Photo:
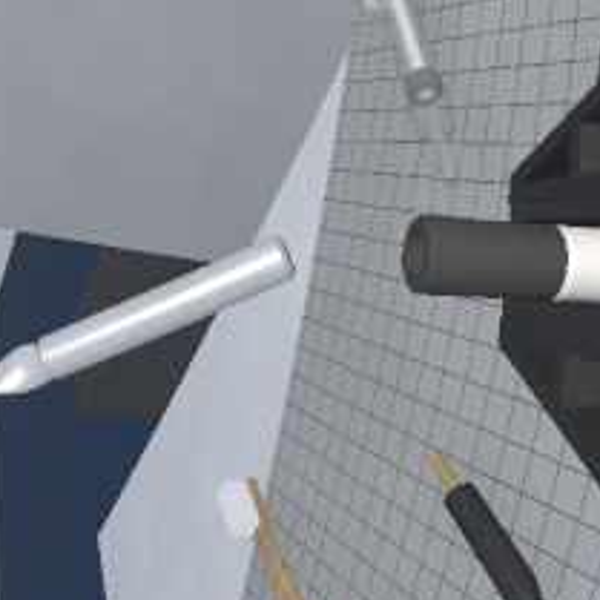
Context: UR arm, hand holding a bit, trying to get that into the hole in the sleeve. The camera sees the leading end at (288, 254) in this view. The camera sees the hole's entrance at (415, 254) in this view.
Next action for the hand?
Tilt the bit's tail end 28° toward the top of the picture and 20° toward the viewer, pivoting on its leading end. Move the bit 1.0 mm toward the top of the picture and 1.8 mm away from the viewer. Then push it straight in.
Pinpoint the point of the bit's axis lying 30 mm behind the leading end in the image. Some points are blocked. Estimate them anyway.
(48, 358)
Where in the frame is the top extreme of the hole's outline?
(417, 229)
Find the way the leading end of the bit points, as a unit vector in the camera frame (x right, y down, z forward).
[0.89, -0.42, -0.19]
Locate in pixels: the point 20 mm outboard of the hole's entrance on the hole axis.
(246, 242)
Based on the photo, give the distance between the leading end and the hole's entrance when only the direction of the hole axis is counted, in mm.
15.6 mm
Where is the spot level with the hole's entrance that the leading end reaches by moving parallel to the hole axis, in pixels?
(420, 263)
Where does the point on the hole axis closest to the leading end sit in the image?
(284, 245)
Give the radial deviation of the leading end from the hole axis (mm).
2.1 mm
